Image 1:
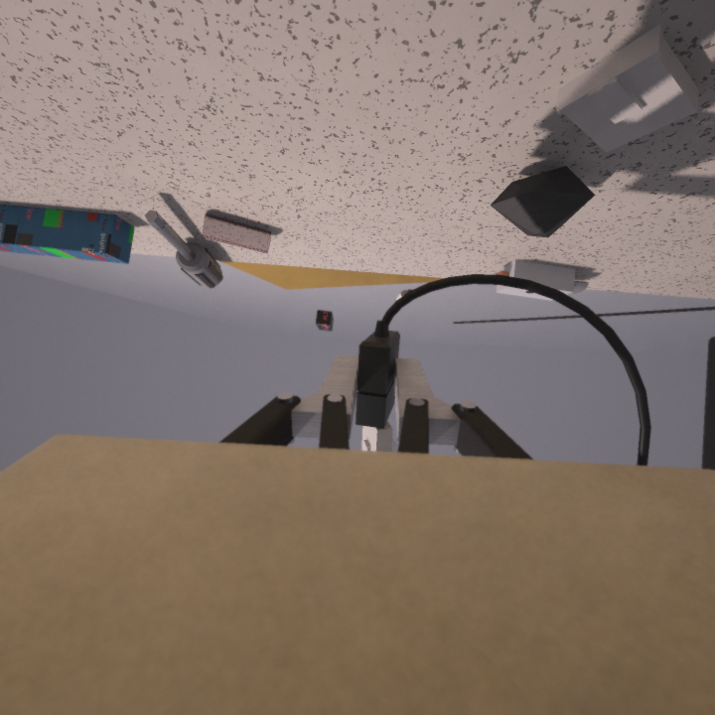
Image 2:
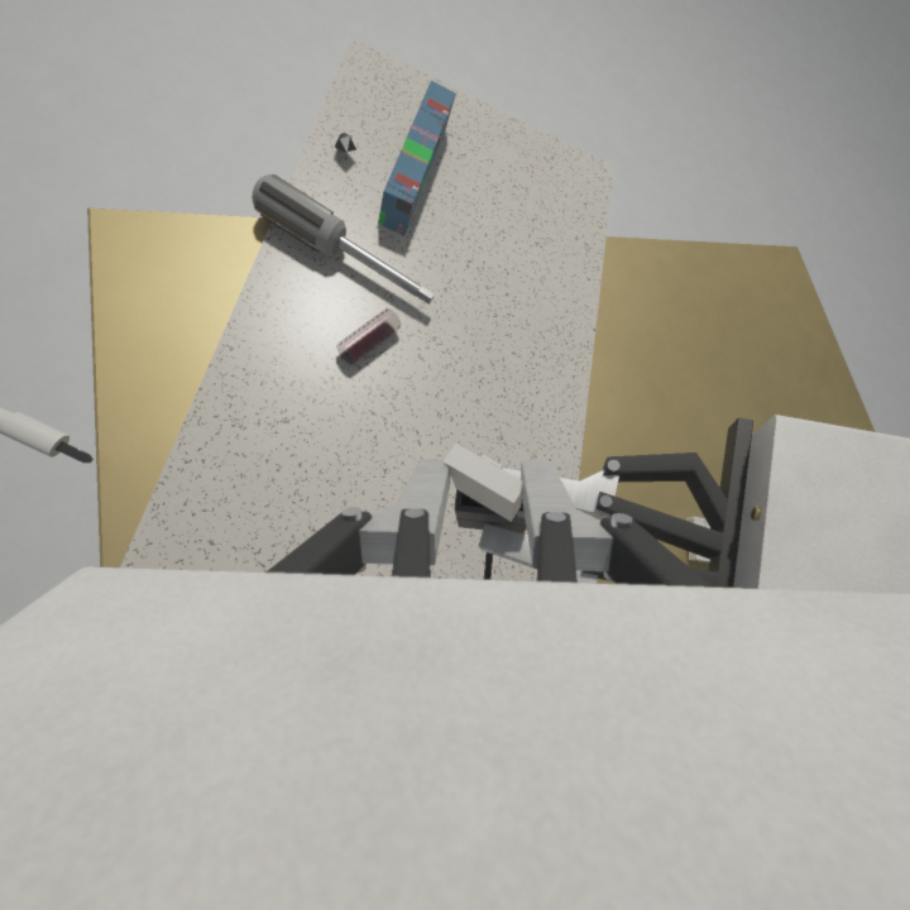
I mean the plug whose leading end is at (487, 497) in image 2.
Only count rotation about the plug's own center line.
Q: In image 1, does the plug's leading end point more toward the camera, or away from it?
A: toward
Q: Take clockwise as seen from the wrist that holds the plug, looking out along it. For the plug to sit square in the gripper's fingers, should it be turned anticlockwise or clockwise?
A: anticlockwise
